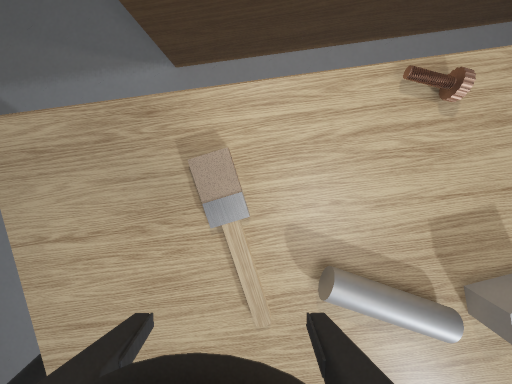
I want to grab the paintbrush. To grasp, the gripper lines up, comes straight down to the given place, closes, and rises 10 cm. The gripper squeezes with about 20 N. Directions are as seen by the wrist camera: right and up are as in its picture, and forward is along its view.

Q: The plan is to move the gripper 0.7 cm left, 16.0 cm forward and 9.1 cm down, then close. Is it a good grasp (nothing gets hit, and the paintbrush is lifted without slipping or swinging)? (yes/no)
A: no
